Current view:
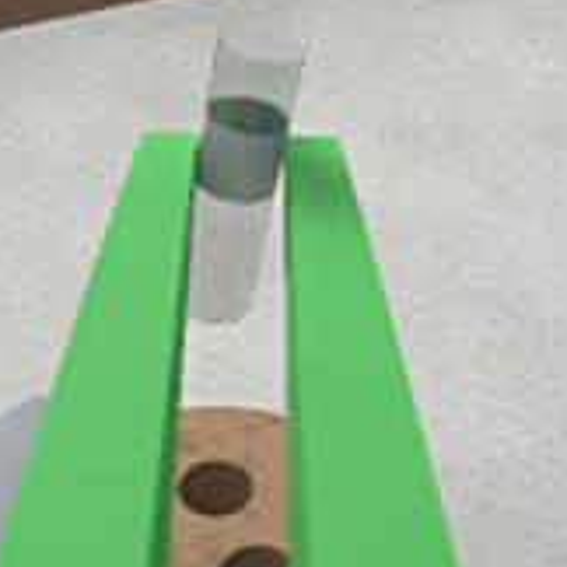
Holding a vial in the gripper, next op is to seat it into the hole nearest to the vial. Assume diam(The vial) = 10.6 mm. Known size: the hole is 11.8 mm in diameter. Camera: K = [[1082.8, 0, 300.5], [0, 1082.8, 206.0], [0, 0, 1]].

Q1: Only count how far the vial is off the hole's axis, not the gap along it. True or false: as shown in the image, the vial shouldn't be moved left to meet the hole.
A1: True
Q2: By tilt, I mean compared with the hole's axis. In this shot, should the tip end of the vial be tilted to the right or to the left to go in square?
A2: It should be tilted to the right.
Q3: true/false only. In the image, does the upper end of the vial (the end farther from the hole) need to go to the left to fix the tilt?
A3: true
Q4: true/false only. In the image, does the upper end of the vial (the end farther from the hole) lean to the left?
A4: false
